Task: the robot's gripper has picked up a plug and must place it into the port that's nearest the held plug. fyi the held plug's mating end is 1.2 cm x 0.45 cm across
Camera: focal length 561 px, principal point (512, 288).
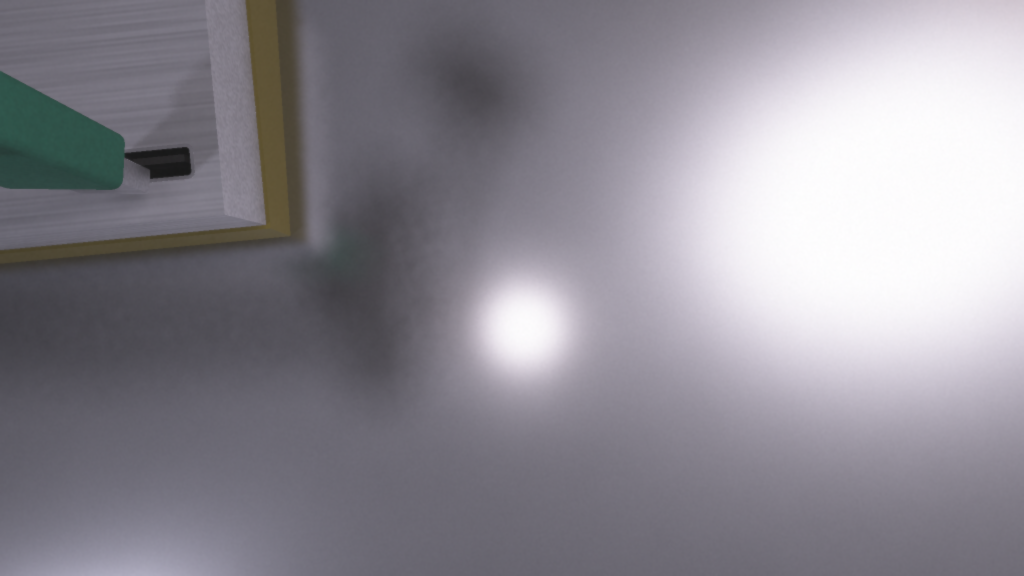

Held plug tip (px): (115, 181)
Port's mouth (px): (156, 164)
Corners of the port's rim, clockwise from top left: (121, 153), (189, 146), (191, 175), (123, 181)
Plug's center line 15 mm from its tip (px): (50, 155)
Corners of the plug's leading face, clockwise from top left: (81, 168), (151, 169), (150, 194), (80, 193)
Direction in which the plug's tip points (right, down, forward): [-0.05, 0.07, 1.00]
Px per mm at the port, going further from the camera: 5.4
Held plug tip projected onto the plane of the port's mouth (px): (132, 185)
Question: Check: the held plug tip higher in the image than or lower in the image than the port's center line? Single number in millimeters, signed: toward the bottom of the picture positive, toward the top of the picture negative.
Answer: 5.1
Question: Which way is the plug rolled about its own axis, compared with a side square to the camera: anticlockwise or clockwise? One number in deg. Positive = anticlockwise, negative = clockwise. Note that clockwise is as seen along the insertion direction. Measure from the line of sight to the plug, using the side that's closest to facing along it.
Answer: 22
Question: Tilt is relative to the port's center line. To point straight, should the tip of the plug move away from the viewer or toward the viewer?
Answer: toward
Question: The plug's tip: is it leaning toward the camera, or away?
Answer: away
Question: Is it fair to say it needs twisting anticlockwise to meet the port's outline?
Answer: Yes
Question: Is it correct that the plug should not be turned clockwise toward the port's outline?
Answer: Yes
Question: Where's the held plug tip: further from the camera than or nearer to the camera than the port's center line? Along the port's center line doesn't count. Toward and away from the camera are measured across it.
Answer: Further
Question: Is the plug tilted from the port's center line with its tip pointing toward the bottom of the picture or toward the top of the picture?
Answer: Down
